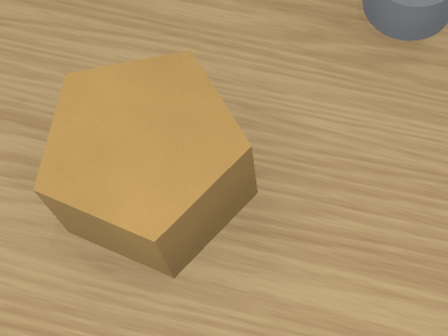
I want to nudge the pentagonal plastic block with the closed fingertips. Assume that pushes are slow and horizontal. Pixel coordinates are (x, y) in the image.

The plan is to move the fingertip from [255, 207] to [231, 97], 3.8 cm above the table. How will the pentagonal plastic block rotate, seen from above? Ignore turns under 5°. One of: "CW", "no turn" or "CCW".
CCW
